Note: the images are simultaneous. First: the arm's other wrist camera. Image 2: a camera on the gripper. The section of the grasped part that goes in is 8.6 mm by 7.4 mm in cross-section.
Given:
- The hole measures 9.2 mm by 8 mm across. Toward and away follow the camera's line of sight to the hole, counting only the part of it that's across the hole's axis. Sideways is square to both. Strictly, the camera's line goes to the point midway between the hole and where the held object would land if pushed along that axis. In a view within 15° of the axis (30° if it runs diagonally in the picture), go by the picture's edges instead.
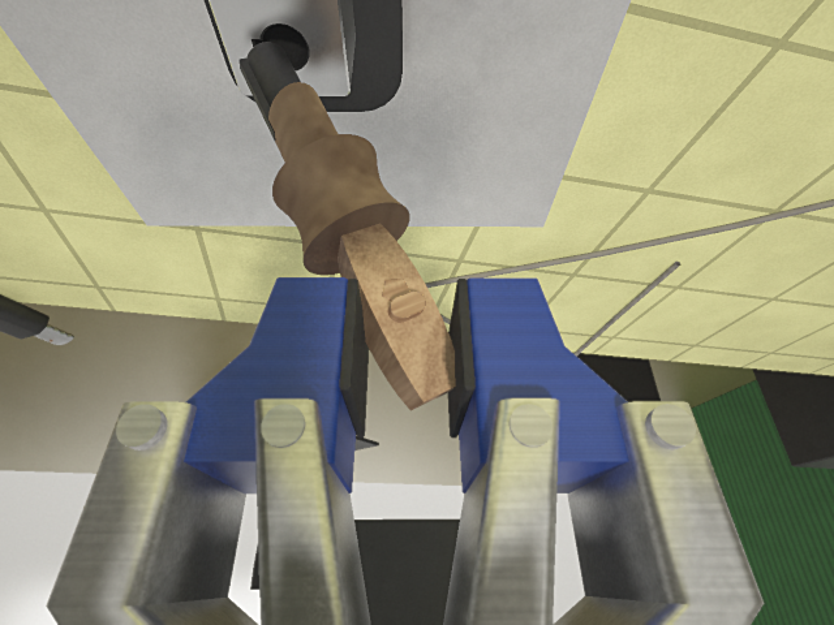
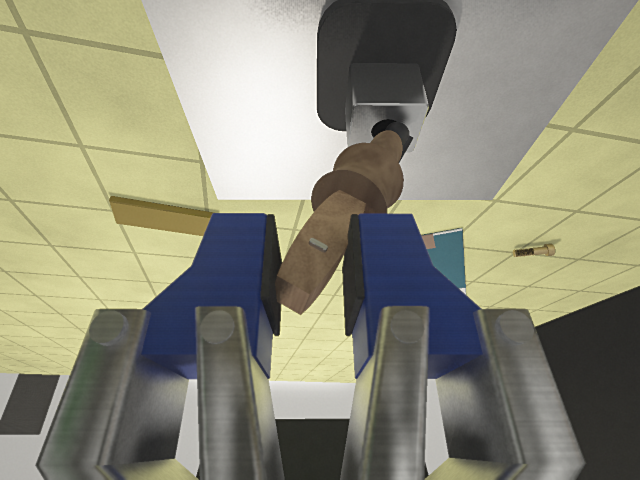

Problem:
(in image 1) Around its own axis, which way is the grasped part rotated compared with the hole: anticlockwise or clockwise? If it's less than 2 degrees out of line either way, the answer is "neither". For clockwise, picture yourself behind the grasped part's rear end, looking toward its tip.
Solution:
clockwise
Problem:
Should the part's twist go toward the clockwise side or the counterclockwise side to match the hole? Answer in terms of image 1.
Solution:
counterclockwise
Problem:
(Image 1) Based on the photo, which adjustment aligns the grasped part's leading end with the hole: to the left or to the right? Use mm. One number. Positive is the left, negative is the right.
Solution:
-3
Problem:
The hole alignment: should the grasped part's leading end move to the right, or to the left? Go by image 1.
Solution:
right
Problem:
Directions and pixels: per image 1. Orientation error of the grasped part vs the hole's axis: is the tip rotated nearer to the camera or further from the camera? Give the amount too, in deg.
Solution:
nearer, 1 degree
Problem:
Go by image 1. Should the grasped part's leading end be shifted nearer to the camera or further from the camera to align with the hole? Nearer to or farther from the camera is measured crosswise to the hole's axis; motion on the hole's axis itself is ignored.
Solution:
nearer
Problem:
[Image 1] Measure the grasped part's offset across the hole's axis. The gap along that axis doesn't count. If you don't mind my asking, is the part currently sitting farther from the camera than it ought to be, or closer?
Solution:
farther
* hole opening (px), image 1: (284, 48)
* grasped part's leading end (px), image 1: (266, 59)
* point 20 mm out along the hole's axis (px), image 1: (267, 121)
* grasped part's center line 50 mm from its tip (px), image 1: (385, 297)
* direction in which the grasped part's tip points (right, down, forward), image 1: [-0.44, -0.86, 0.24]
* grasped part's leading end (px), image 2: (397, 133)
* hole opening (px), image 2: (385, 130)
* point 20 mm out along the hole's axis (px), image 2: (393, 181)
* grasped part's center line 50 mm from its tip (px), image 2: (328, 237)
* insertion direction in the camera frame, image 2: [0.00, -0.86, 0.51]
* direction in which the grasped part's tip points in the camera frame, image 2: [0.44, -0.62, 0.65]
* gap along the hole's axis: 2 mm
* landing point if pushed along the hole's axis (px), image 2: (396, 128)
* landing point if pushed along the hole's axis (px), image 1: (267, 52)
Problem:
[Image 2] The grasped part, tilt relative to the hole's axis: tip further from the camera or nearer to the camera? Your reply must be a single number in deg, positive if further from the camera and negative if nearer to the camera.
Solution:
22
